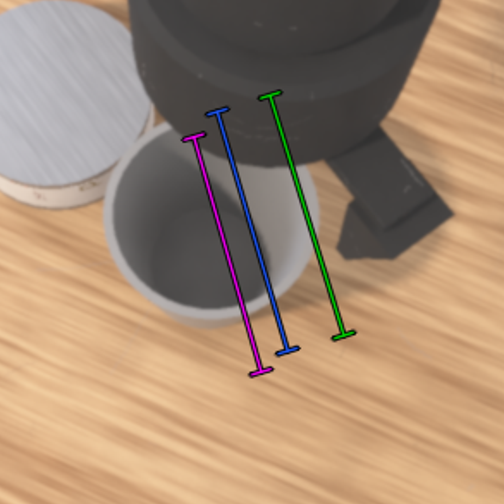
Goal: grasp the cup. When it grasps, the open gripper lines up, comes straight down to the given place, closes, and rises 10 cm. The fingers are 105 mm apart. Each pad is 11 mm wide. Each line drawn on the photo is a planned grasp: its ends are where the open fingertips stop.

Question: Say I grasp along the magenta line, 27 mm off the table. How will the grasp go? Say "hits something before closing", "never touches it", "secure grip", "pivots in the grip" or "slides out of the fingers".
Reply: secure grip
